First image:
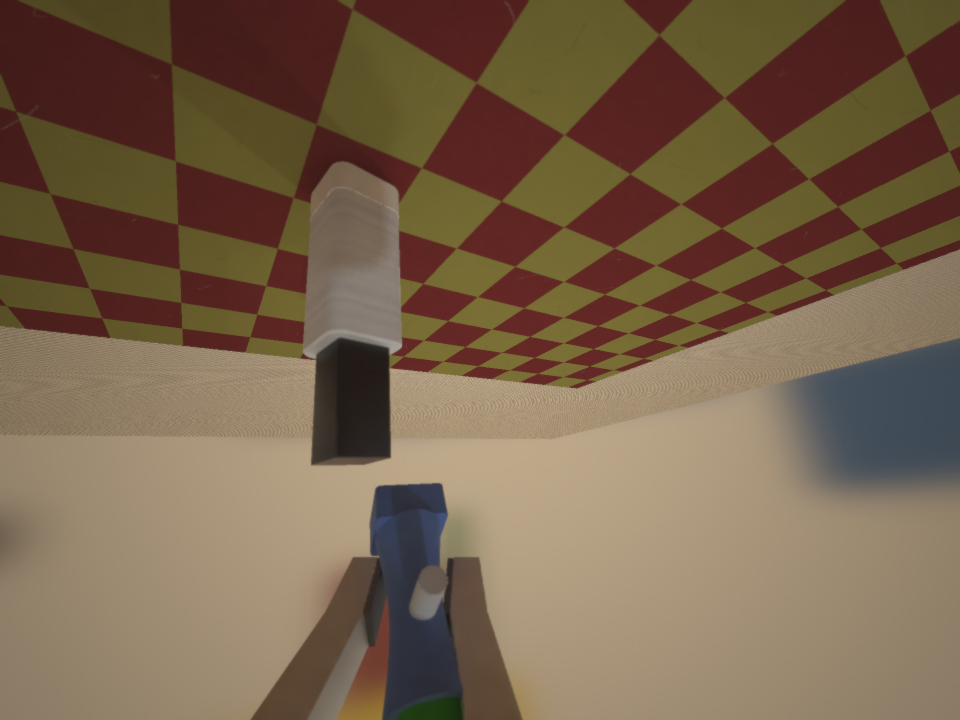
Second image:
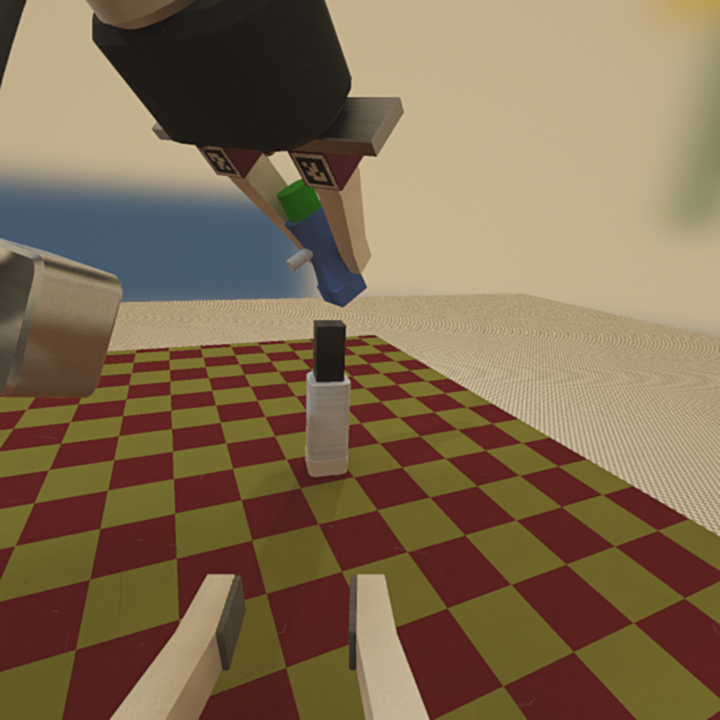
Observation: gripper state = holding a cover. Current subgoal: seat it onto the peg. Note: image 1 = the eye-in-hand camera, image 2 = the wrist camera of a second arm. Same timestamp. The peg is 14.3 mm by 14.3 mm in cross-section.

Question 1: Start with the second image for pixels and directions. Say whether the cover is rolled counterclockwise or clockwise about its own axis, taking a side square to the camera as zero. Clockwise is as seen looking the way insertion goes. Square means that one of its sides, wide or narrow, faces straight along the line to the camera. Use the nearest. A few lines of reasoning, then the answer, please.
Across its leading end, its midline runs from x=332, y=304 to x=357, y=284
Square to the camera, that would run from x=329, y=301 to x=361, y=286
So it's rolled about 26° counterclockwise
=> counterclockwise
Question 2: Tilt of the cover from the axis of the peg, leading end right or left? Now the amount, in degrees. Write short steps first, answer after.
Leading end at x=345, y=294
50 mm back along its center line: x=304, y=209
If it were straight, that would be at x=349, y=196
The difference has a component of 43.6 px left
At about 2.04 px/mm, that's 43.6 / 2.04 = 21.4 mm
Its rear end leans asin(21.4 / 50) = 25° that way, so its leading end points right
=> 25° right
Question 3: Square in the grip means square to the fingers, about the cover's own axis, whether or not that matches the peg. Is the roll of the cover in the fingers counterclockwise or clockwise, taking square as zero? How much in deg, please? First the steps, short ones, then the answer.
Across its leading end, its midline runs from x=332, y=304 to x=357, y=284
Square in the fingers, that would run from x=335, y=305 to x=354, y=283
So it's rolled about 15° clockwise
=> 15° clockwise
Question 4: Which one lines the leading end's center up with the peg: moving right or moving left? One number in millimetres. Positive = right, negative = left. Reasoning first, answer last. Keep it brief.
Leading end at x=345, y=294, peg at x=329, y=323
Gap along the axis ≈ 10.5 mm
Pushed straight on, it lands at x=344, y=313
Its miss has a component of 14.8 px right
Scale that way ≈ 1.91 px/mm
Offset = 14.8 / 1.91 = 7.7 mm
=> -7.7
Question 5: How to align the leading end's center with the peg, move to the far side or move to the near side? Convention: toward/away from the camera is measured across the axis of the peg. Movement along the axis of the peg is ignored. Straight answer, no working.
near side
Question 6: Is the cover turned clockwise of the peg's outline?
No.
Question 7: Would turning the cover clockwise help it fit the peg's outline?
Yes.
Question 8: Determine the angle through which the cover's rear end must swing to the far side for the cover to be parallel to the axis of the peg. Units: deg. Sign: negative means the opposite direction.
22
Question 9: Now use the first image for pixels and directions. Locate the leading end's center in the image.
x=405, y=503
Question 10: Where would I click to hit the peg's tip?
x=351, y=461
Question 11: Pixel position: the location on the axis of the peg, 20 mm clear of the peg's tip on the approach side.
x=349, y=552
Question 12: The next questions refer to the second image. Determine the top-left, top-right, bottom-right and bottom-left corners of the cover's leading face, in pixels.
x=323, y=301, x=347, y=281, x=368, y=287, x=343, y=308
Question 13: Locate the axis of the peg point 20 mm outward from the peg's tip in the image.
x=330, y=282
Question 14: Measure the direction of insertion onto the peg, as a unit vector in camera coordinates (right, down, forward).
[-0.05, 0.95, 0.31]
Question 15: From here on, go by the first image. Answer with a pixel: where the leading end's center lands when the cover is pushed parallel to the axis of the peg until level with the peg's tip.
x=404, y=466
